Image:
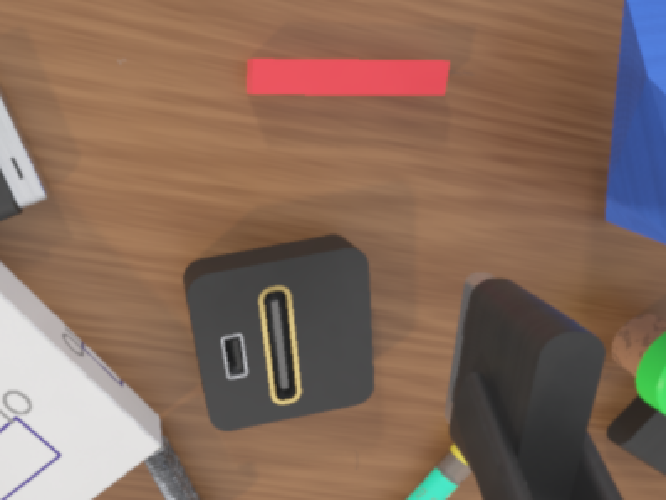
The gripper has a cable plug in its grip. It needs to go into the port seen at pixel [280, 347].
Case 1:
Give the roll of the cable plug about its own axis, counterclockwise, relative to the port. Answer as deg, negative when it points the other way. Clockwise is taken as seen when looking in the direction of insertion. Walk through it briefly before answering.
Across its leading end, its midline runs from (456, 422) to (481, 272)
Matched to the port, that would run from (469, 421) to (467, 273)
So it's rolled about 9° clockwise
Answer: -9
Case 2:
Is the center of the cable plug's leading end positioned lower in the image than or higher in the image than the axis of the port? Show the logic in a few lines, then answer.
Leading end at (468, 350), port at (280, 347)
Gap along the axis ≈ 42.0 mm
Pushed straight in, it lands at (390, 285)
Its miss has a component of 56.8 px up in the image
Scale that way ≈ 3.31 px/mm
Offset = 56.8 / 3.31 = 17.2 mm
Answer: Higher
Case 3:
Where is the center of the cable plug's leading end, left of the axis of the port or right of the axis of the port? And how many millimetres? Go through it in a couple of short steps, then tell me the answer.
Leading end at (468, 350), port at (280, 347)
Gap along the axis ≈ 42.0 mm
Pushed straight in, it lands at (390, 285)
Its miss has a component of 105.2 px right
Scale that way ≈ 3.46 px/mm
Offset = 105.2 / 3.46 = 30.4 mm
Answer: Right, 30.4 mm
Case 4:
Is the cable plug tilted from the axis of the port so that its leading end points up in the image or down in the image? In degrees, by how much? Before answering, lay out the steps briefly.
Leading end at (468, 350)
30 mm back along its center line: (532, 419)
If it were straight, that would be at (559, 427)
The difference has a component of 9.0 px up in the image
At about 5.25 px/mm, that's 9.0 / 5.25 = 1.7 mm
Its back end leans asin(1.7 / 30) = 3° that way, so its leading end points down in the image
Answer: Down, 3°
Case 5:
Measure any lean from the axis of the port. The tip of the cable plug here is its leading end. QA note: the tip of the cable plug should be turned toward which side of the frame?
Left
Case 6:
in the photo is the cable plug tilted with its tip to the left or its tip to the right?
right
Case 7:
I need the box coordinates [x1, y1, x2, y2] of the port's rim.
[263, 290, 296, 400]
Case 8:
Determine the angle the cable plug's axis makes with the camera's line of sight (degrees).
30°
